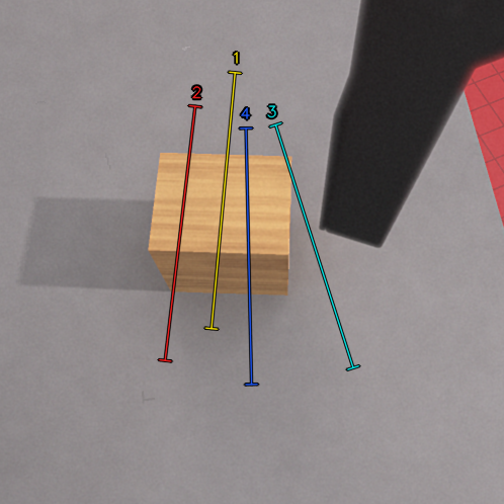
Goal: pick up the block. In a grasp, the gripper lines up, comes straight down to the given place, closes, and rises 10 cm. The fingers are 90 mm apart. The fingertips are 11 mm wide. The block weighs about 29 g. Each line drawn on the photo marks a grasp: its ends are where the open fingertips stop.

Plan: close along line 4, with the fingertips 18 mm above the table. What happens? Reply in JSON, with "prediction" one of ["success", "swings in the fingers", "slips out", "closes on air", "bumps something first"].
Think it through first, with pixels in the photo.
Open fingertips: (245, 128) and (251, 384)
Way in: clear.
The fingers overlap it by 18 mm from their tips.
Width at the pads: 33 mm
Once gripped, the pads press on it about 5° from head-on.
Weight: about 29 g
Center of mass: (227, 228), 7 mm horizontally from the middle of where it's gripped
The pads can hold that.
Answer: {"prediction": "success"}
